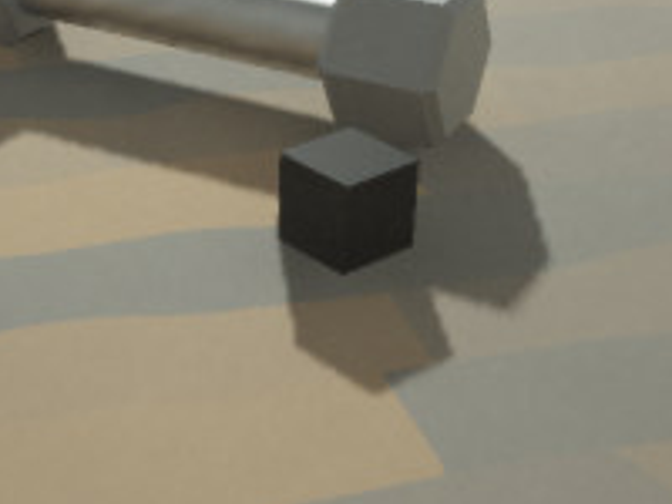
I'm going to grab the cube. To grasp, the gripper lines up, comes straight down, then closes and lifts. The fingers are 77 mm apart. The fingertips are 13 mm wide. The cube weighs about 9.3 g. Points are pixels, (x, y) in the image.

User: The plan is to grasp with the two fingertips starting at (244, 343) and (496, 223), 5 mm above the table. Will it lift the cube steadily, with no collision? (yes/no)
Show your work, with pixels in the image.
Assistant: Way in: clear.
Between the pads: nothing. They close 5 mm to the side of it.
Answer: no
